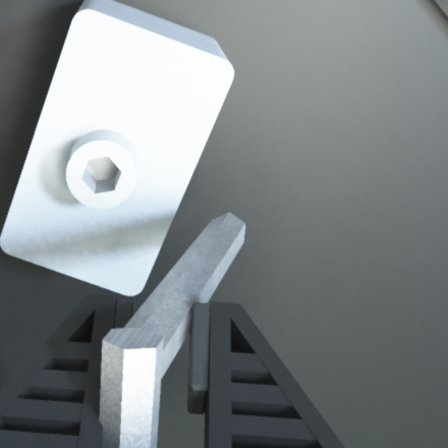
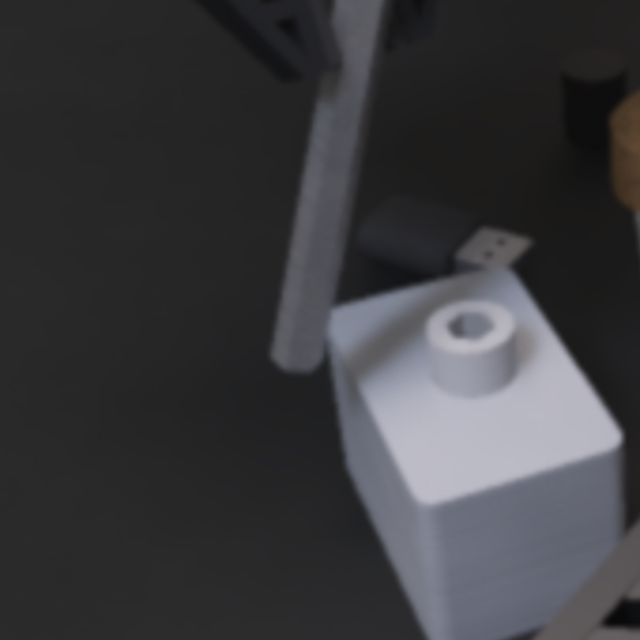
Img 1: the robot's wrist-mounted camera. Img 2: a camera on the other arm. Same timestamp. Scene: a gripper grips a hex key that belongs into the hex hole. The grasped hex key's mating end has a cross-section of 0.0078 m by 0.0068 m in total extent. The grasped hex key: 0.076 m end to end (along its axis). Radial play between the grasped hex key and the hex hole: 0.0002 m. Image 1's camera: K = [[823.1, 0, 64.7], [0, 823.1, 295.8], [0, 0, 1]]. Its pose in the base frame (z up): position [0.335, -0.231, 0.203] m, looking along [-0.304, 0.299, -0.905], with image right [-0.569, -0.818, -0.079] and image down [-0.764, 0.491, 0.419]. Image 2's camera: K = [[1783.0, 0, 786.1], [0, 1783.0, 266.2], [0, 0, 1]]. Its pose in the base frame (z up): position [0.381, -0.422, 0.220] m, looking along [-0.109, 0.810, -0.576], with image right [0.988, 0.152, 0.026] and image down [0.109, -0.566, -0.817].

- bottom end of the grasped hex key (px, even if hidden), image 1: (228,230)
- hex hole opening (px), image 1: (101,175)
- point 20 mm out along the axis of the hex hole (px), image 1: (97,207)
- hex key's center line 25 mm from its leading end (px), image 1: (204,264)
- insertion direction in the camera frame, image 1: [0.08, -0.42, 0.90]
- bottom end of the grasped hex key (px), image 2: (296,361)
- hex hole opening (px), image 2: (470,326)
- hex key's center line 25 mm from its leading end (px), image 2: (322,223)
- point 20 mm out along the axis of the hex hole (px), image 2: (460,224)
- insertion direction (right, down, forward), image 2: [-0.03, 0.82, 0.58]
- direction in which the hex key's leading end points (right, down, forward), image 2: [-0.28, 0.85, 0.44]
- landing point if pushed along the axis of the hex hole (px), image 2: (297,366)
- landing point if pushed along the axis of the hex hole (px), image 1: (227,228)
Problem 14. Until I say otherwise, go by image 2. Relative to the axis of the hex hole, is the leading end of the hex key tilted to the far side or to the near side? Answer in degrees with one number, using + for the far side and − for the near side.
-4
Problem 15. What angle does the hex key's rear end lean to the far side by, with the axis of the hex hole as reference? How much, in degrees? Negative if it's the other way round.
+4
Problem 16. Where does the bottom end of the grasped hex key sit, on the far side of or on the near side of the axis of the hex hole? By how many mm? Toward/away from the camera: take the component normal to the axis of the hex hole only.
4.6 mm to the near side
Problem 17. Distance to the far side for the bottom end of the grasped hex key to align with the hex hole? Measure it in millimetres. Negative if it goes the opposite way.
+4.6
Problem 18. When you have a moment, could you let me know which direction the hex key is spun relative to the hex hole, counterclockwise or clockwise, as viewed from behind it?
Counterclockwise
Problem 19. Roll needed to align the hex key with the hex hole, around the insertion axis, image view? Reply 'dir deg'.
cw 19
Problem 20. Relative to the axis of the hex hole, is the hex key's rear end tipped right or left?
right
